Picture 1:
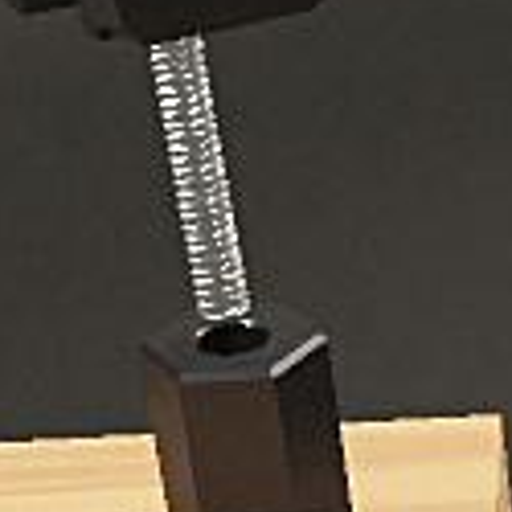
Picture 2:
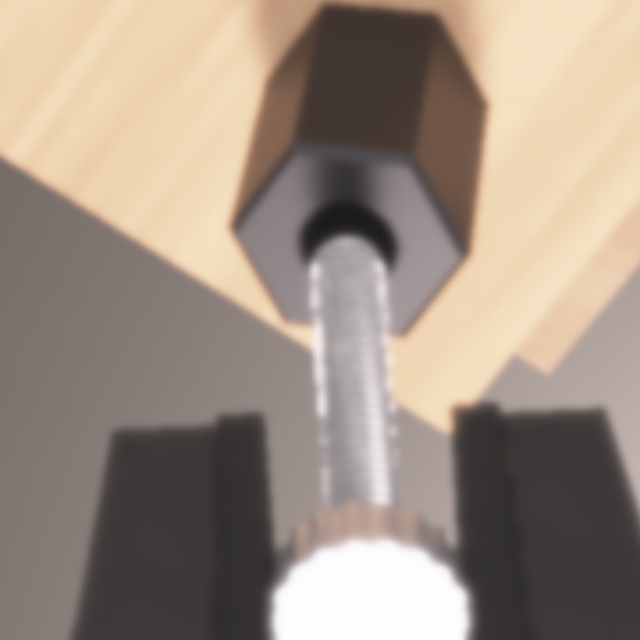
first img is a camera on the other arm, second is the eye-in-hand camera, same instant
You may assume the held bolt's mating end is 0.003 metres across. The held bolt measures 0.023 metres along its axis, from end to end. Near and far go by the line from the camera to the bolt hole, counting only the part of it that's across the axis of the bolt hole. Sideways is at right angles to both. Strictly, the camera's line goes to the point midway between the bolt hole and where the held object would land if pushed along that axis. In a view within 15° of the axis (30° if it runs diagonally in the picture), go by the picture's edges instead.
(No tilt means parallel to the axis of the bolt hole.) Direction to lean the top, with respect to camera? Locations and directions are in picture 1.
Toward the camera.
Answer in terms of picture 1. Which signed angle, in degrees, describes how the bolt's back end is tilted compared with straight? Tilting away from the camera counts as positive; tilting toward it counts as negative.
+8°
